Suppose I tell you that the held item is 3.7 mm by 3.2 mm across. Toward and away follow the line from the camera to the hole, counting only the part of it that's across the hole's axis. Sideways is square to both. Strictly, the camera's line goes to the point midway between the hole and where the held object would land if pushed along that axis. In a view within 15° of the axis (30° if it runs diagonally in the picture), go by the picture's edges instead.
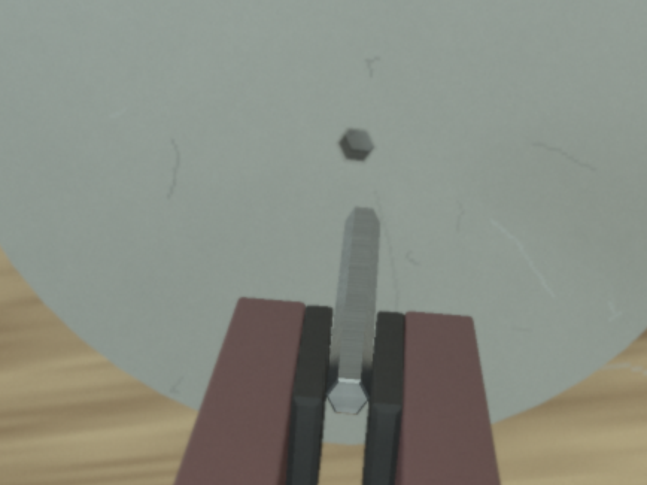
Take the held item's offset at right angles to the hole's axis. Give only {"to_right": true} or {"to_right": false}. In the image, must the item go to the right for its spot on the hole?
{"to_right": false}
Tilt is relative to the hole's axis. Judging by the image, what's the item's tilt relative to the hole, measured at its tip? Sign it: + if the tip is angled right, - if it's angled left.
-6.7°
